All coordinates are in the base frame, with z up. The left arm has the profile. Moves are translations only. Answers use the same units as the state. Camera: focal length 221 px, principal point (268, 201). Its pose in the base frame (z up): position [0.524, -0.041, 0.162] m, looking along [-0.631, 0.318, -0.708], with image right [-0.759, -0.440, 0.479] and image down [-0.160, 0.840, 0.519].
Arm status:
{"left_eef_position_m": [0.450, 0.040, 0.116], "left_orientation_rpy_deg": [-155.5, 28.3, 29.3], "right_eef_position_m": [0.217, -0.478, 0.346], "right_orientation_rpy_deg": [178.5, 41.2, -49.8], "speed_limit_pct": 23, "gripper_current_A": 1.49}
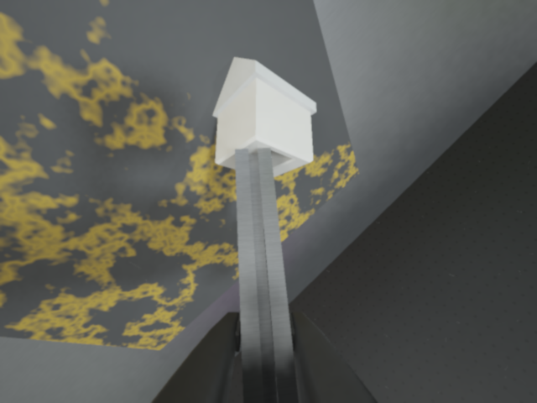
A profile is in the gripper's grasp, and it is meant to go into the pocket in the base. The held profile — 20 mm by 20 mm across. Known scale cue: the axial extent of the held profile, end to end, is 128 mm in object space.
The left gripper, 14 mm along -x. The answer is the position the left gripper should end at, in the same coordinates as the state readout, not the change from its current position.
[0.436, 0.040, 0.116]
